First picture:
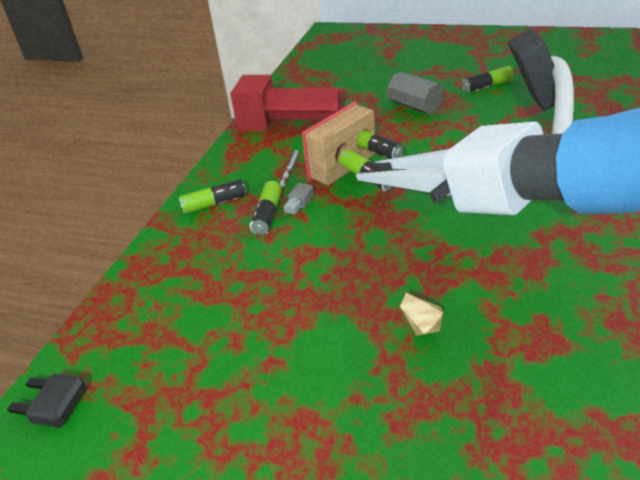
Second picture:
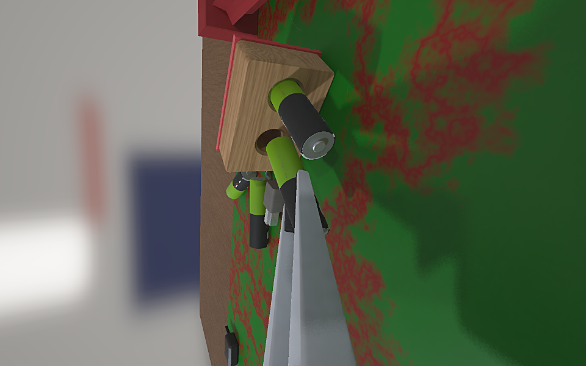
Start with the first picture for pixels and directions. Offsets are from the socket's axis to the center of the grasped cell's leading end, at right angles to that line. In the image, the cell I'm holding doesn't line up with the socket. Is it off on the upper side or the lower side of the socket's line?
lower
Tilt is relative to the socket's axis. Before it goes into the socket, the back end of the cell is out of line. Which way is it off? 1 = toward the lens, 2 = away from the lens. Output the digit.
1
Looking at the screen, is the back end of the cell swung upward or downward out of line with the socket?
downward
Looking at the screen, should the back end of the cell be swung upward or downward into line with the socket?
upward
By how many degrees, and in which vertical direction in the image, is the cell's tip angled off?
5° up
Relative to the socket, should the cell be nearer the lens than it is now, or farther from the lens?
Nearer
